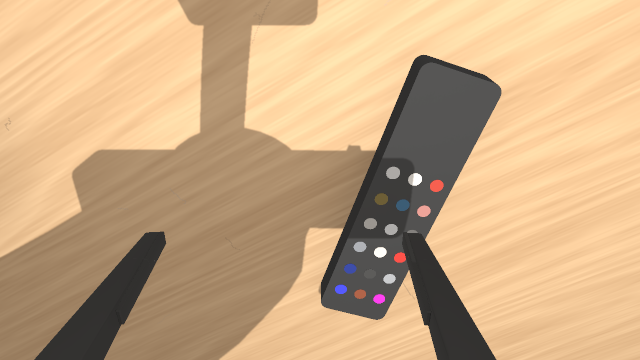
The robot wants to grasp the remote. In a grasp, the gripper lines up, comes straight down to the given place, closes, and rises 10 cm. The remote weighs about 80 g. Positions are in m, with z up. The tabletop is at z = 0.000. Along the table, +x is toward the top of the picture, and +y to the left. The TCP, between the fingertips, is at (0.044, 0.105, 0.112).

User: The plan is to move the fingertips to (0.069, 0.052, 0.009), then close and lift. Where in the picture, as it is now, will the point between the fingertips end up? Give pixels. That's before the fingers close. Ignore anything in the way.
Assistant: (413, 63)

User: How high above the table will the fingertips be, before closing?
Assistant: 0.009 m

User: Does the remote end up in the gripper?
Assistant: No
